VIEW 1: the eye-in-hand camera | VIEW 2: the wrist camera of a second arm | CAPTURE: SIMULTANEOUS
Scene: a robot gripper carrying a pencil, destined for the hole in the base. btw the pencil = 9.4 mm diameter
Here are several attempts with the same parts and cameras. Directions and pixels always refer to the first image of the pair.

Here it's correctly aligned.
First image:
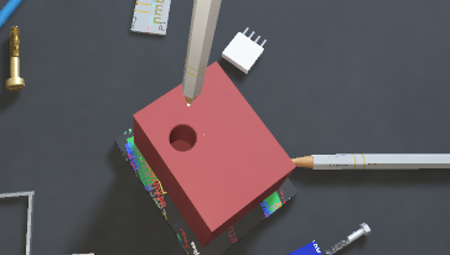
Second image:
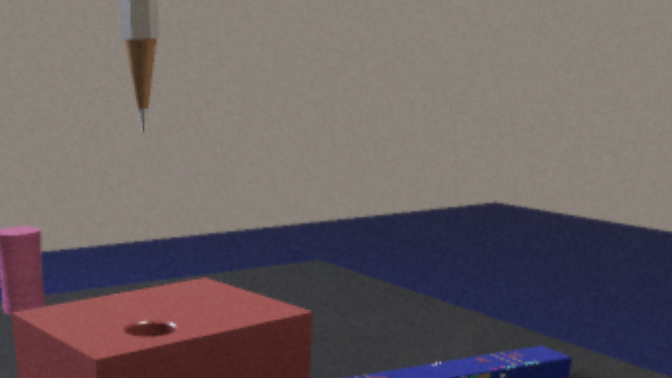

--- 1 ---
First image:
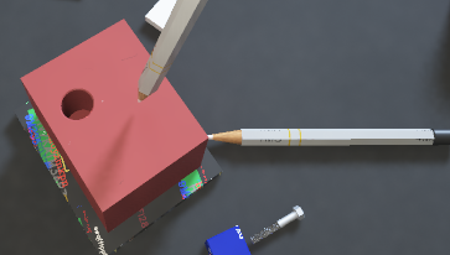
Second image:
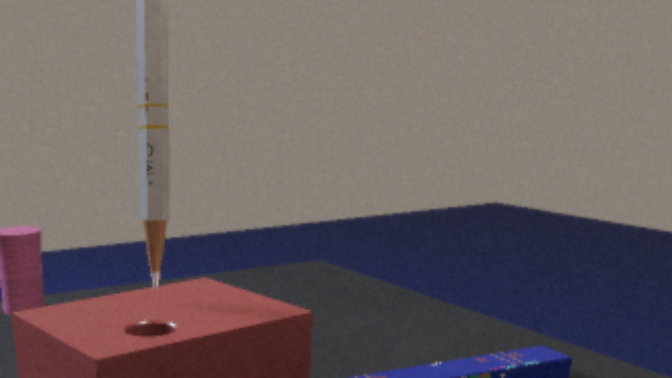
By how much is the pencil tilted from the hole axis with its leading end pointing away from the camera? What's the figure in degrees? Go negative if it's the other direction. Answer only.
2

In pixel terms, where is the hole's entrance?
(77, 104)

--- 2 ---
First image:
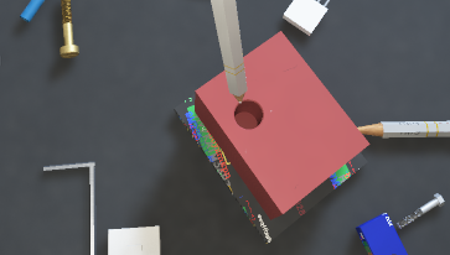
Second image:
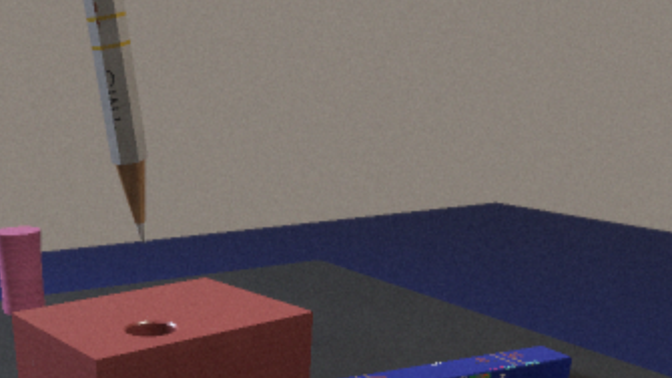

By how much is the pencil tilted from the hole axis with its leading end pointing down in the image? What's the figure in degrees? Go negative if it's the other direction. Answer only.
6

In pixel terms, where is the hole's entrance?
(248, 114)

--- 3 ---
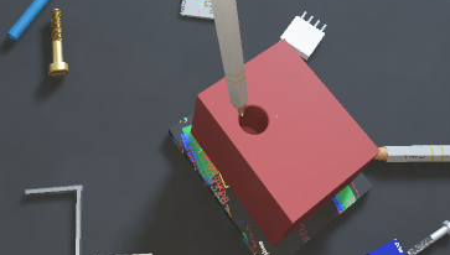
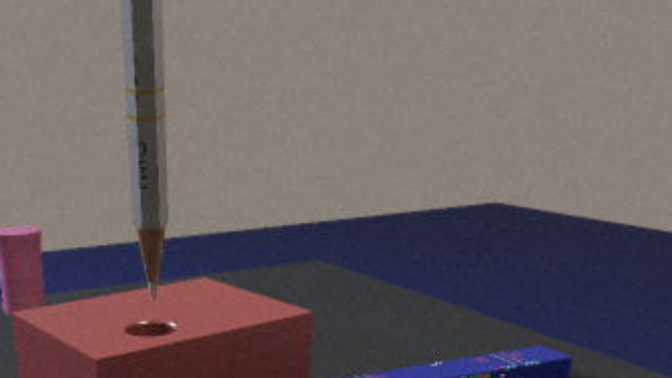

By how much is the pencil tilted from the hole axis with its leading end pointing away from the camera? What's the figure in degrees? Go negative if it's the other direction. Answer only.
4

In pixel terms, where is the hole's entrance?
(253, 119)
